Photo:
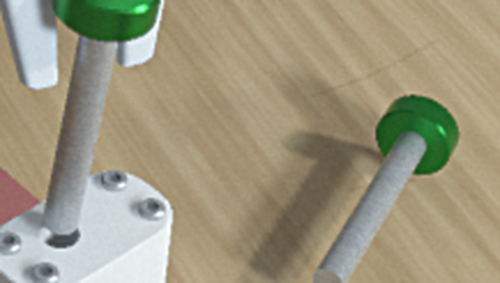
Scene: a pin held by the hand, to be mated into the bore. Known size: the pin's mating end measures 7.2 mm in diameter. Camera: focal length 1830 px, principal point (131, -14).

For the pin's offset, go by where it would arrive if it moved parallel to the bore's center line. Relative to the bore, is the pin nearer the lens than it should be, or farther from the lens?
Farther
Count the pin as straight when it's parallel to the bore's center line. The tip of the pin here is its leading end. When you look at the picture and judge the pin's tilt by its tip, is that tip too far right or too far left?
The tip is too far left.
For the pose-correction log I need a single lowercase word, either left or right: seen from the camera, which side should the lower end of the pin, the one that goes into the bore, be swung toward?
right
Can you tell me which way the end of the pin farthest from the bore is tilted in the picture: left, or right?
Right
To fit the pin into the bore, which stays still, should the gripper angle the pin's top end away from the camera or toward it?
Angle the top end 2 degrees away from the camera.
